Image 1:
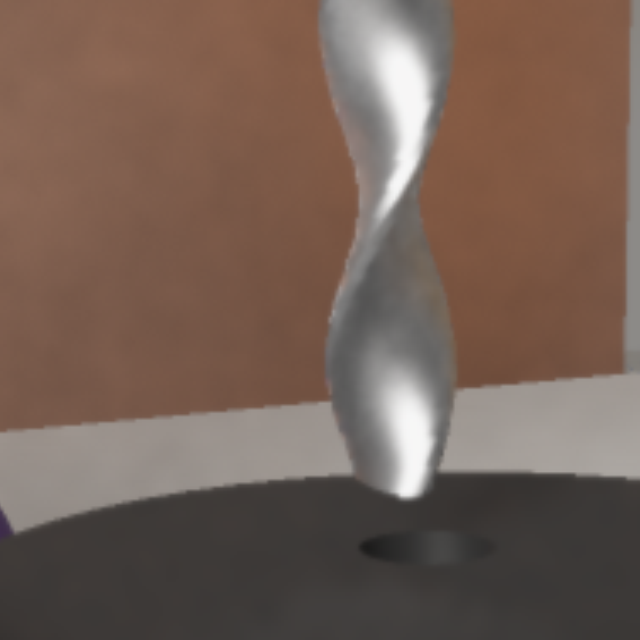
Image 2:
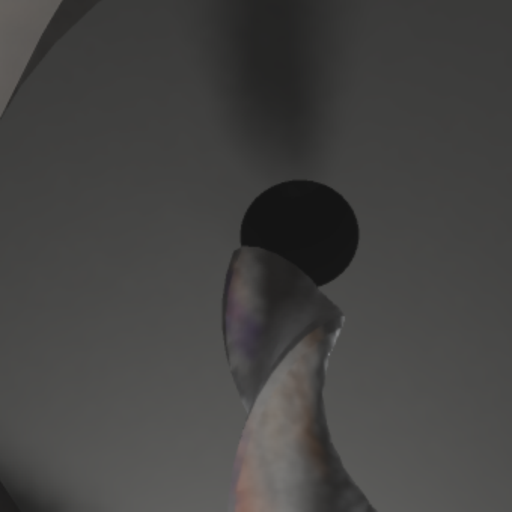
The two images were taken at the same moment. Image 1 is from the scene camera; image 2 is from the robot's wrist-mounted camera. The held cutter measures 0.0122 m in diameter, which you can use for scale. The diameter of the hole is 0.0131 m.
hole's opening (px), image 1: (428, 547)
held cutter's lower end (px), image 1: (392, 481)
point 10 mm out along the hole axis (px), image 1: (428, 442)
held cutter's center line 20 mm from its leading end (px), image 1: (389, 267)
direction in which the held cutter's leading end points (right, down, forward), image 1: [0.00, 0.98, 0.22]
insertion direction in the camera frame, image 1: [-0.01, 0.98, 0.18]
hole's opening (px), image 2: (299, 235)
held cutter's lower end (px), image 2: (278, 283)
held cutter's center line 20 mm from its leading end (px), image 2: (292, 396)
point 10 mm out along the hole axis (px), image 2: (306, 278)
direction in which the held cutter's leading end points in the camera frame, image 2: [0.01, -0.25, 0.97]
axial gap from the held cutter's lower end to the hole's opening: 6.6 mm
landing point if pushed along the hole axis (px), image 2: (275, 255)
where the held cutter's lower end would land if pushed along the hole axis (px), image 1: (392, 550)
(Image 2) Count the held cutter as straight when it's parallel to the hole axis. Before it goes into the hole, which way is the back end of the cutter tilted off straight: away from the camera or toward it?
The back end is tilted 2° away from the camera.
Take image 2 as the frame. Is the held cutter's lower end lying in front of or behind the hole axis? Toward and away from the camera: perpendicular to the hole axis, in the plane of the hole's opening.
behind
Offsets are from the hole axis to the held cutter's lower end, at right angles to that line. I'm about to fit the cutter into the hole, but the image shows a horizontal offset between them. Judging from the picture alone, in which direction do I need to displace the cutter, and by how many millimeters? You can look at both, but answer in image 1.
Right, 3.3 mm.
